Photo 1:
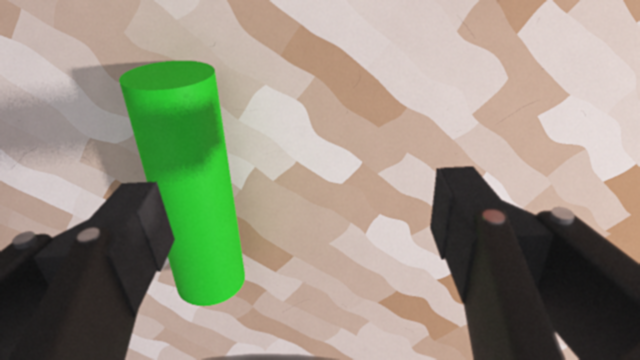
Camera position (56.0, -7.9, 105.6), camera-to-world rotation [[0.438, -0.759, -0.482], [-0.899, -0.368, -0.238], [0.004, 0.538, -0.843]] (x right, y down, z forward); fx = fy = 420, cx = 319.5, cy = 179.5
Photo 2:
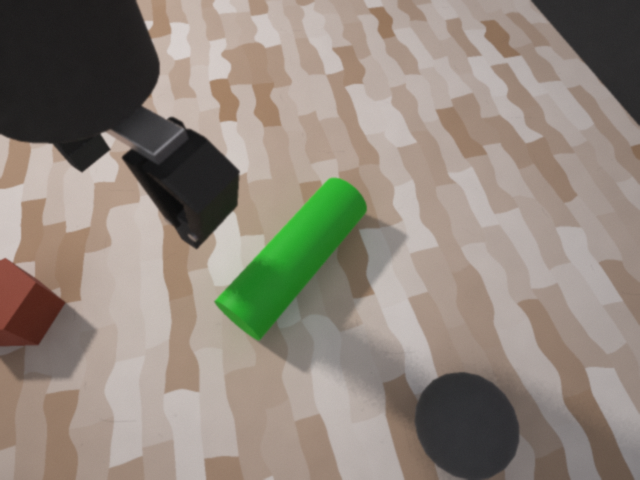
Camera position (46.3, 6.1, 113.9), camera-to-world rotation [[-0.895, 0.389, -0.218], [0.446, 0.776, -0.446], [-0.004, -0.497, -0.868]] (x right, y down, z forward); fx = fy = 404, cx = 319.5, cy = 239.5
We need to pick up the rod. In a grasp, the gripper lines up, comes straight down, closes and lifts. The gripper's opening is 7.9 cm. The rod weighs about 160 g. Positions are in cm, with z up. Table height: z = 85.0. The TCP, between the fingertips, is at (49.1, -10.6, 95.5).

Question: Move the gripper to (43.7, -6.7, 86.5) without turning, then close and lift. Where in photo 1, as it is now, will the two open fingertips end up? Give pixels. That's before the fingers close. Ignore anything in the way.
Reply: (117, 157) and (269, 149)

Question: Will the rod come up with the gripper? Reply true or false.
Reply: true

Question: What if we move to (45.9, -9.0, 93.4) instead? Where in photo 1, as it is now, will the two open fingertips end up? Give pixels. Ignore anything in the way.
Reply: (118, 225) and (333, 215)

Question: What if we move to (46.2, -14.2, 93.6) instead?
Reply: (253, 269) and (457, 260)

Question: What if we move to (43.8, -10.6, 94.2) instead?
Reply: (140, 290) and (345, 282)

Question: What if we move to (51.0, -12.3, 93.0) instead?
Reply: (255, 143) and (491, 131)
